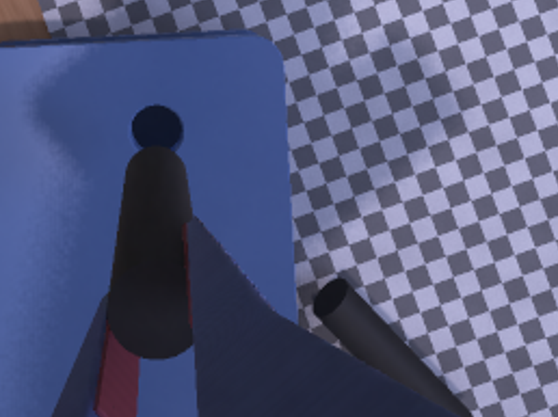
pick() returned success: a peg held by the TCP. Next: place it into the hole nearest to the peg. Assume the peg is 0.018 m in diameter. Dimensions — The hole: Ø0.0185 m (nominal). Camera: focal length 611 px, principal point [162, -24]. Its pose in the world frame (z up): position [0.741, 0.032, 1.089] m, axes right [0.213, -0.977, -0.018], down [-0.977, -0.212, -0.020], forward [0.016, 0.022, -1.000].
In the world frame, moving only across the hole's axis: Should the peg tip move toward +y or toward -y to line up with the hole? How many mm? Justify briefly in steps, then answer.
Move to the right ≈ -1.0 mm, along [0.21, -0.98, 0.00]
Move toward the bottom of the picture ≈ -4.2 mm, along [-0.98, -0.21, 0.00]
y: -1.0 × -0.98 + -4.2 × -0.21 = 1.9 mm
=> +y, 1.9 mm

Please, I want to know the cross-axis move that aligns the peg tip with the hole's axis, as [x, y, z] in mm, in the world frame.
[3.9, 1.9, 0.0]

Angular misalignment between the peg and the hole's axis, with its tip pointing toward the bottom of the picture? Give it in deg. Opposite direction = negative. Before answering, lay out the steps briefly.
Tip at [155, 176]
50 mm back along its center line: [156, 258]
If it were straight, that would be at [149, 249]
The difference has a component of 8.9 px toward the bottom of the picture
At about 4.8 px/mm, that's 8.9 / 4.8 = 1.9 mm
Its back end leans asin(1.9 / 50) = 2° that way, so its tip points toward the top of the picture
=> -2

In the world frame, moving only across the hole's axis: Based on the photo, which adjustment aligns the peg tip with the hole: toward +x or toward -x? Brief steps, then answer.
Move to the right ≈ -1.0 mm, along [0.21, -0.98, 0.00]
Move toward the bottom of the picture ≈ -4.2 mm, along [-0.98, -0.21, 0.00]
x: -1.0 × 0.21 + -4.2 × -0.98 = 3.9 mm
=> +x

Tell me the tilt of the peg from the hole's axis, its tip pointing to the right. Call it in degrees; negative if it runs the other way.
-2

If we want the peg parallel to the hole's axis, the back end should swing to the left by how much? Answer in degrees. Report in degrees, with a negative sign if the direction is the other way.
+2

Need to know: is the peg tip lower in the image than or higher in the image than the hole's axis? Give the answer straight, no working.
Lower

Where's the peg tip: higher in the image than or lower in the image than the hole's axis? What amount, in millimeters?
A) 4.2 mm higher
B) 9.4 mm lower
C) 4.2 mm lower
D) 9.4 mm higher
C

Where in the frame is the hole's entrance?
[156, 131]

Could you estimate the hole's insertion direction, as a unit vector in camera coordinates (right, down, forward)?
[0.02, 0.02, 1.00]

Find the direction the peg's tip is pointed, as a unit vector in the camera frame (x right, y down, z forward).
[-0.01, -0.02, 1.00]

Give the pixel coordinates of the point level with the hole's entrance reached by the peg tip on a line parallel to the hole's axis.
[159, 143]

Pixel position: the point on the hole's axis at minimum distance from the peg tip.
[152, 161]
